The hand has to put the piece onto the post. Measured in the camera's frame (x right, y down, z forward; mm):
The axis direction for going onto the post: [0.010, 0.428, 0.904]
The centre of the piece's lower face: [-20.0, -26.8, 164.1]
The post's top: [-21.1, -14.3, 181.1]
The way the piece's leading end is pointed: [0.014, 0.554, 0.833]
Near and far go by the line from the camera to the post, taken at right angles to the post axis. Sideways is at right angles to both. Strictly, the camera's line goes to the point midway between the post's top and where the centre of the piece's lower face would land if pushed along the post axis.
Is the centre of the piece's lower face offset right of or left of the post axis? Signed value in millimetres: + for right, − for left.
2.2

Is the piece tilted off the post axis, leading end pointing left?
yes

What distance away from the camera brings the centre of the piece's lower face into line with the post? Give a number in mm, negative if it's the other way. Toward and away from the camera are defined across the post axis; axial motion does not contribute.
-3.6

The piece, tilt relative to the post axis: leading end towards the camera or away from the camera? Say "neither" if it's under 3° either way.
towards
